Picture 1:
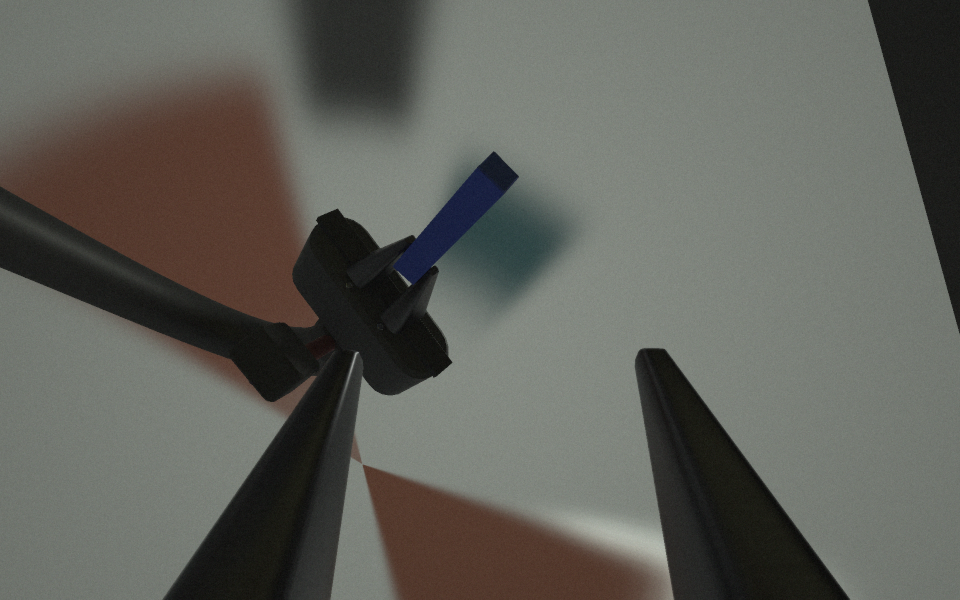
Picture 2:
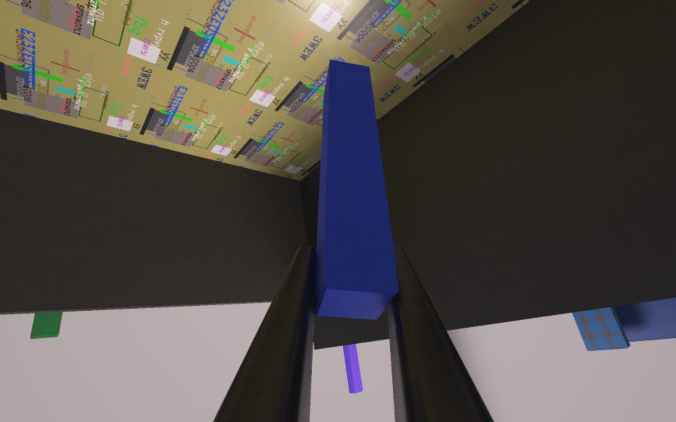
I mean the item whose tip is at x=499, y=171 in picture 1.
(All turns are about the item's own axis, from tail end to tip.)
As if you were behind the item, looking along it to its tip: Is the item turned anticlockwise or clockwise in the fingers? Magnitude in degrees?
13° clockwise
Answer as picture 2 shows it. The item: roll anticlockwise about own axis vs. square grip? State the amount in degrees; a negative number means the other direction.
-13
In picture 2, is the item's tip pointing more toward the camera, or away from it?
away
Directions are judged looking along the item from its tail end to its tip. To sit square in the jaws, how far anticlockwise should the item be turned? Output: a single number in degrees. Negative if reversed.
+13
